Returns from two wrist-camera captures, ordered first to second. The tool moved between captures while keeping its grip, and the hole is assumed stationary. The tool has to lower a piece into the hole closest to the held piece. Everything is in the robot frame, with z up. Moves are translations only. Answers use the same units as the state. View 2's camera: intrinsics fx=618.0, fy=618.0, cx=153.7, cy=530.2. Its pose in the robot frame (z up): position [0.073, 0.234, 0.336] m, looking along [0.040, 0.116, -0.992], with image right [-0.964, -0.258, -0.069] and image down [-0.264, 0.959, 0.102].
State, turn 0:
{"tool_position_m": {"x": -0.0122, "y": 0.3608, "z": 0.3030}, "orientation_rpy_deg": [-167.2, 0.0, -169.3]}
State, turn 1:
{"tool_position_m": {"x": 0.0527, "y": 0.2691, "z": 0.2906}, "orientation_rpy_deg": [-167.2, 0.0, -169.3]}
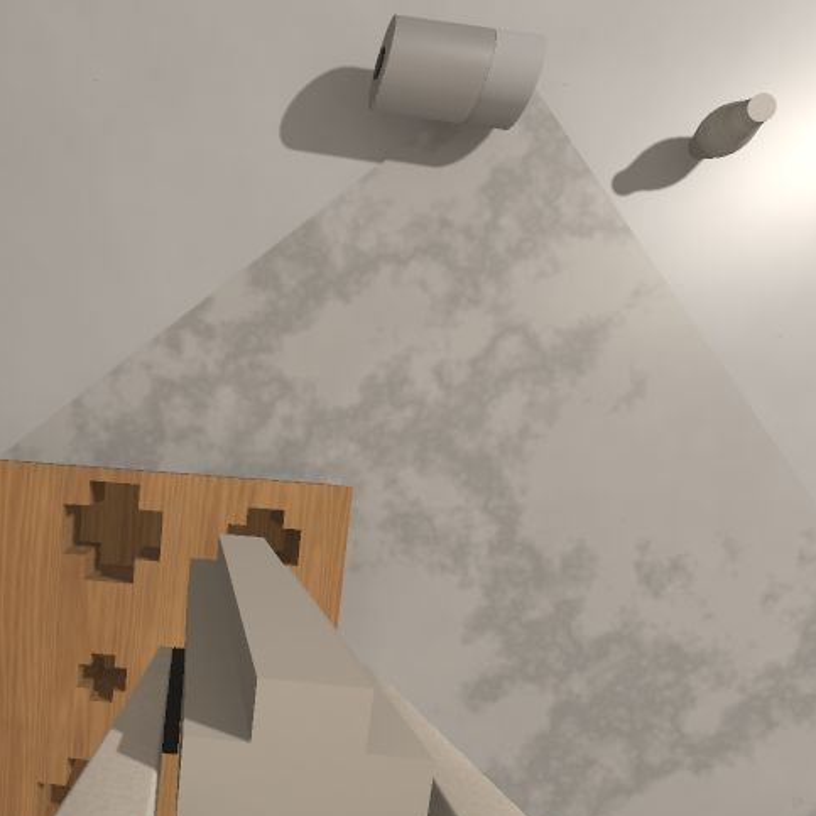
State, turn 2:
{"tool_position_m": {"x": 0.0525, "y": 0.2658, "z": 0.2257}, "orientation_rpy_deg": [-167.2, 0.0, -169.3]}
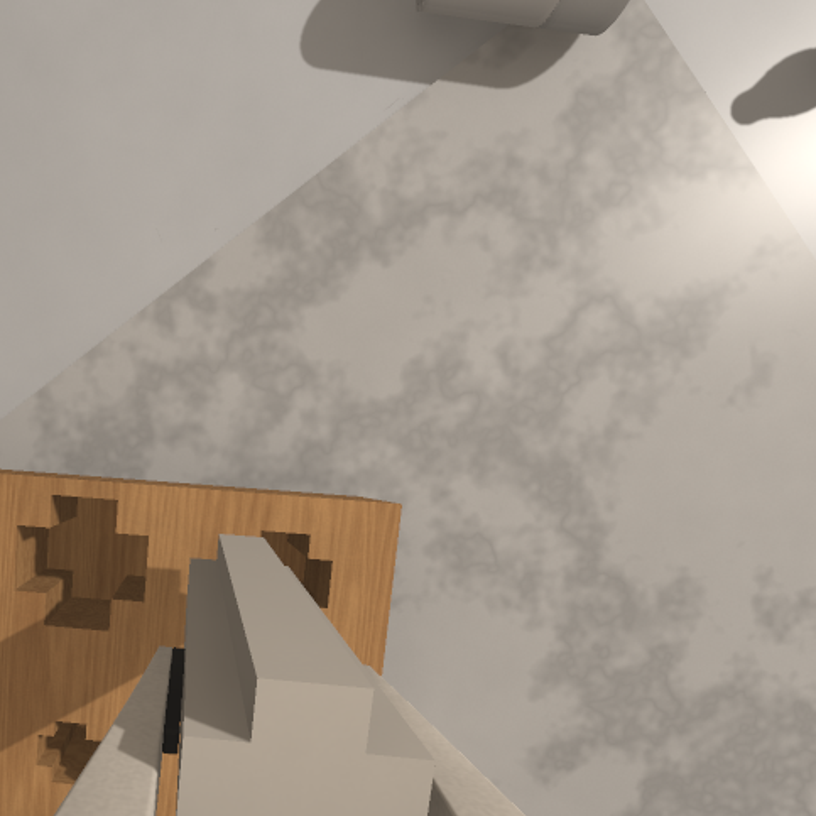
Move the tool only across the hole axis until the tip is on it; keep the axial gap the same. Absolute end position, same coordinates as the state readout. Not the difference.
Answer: {"x": 0.0375, "y": 0.2641, "z": 0.2257}
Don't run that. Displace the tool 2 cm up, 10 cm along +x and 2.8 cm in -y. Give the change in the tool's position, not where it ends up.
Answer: {"x": 0.1000, "y": -0.0280, "z": 0.0200}
